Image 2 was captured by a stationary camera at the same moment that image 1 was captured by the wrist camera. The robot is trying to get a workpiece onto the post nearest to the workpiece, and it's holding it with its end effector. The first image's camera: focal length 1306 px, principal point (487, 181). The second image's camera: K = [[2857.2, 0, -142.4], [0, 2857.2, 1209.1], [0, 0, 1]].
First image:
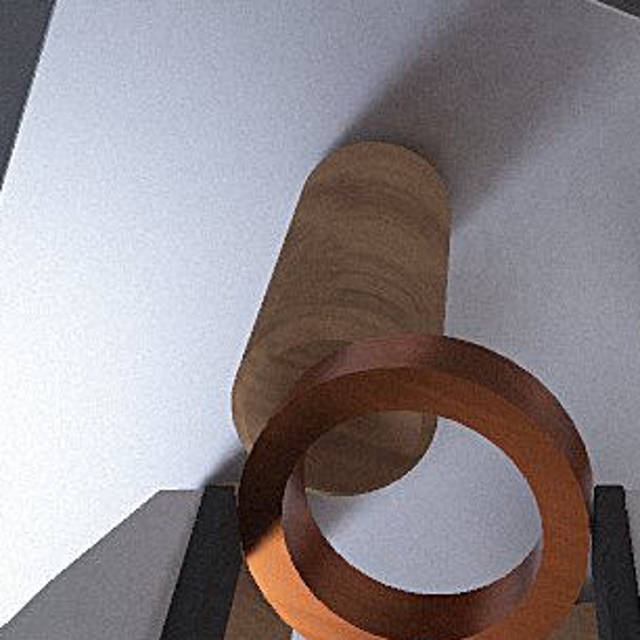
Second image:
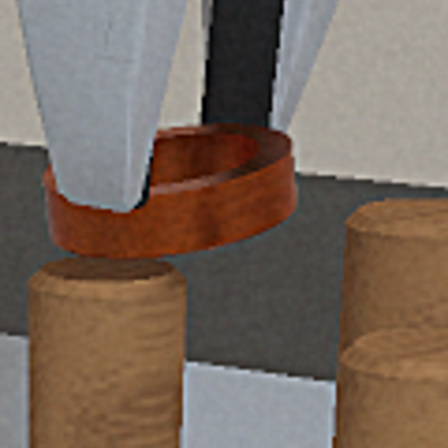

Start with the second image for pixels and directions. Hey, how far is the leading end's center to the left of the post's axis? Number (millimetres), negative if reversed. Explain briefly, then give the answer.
Leading end at (172, 220), post at (107, 268)
Gap along the axis ≈ 4.2 mm
Pushed straight on, it lands at (171, 258)
Its miss has a component of 63.7 px to the right
Scale that way ≈ 8.73 px/mm
Offset = 63.7 / 8.73 = 7.3 mm
Answer: -7.3
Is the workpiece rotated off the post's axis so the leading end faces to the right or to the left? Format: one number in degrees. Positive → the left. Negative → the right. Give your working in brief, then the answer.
Leading end at (172, 220)
10 mm back along its center line: (164, 131)
If it were straight, that would be at (175, 128)
The difference has a component of 11.1 px to the left
At about 8.88 px/mm, that's 11.1 / 8.88 = 1.2 mm
Its back end leans asin(1.2 / 10) = 7° that way, so its leading end points to the right
Answer: -7
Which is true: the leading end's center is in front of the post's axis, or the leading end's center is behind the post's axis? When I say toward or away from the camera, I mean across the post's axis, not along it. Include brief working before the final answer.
The second image: leading end at (172, 220), post at (107, 268)
The first image: leading end at (425, 486), post at (333, 417)
Let g be the gap along the axis, d the offset away from the second image's camera, and s the offset to the right in the second image
s ≈ 7.3 mm
In the second image it looks 5.2 mm out along the axis: 0.98 g + 0.2 d = 5.2
In the first image it looks 8.8 mm across the axis (right is positive): 0.78 d + 0.63 s = 8.8
Solving: g = 4.2 mm, d = 5.4 mm
Answer: behind
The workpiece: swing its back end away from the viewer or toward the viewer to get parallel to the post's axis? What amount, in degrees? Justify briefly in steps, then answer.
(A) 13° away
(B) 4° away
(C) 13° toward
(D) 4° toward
If it were straight, the workpiece would be seen about 79° from end-on
It's seen about 75° from end-on
Its back end leans 79 - 75 = 4° toward the viewer, so its leading end points away from the viewer
Answer: B
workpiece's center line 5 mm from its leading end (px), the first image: (414, 518)
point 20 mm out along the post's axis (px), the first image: (302, 566)
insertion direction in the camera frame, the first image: [0.00, -0.36, 0.93]
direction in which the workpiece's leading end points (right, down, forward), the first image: [0.13, -0.29, 0.95]
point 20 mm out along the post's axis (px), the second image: (111, 82)
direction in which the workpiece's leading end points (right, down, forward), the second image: [0.15, 0.82, 0.55]
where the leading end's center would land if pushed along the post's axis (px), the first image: (427, 458)
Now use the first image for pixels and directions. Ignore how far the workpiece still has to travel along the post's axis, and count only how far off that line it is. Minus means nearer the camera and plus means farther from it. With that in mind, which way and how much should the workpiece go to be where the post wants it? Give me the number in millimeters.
-2.9 mm
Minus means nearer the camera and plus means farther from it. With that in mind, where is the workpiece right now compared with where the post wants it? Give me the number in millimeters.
+2.9 mm
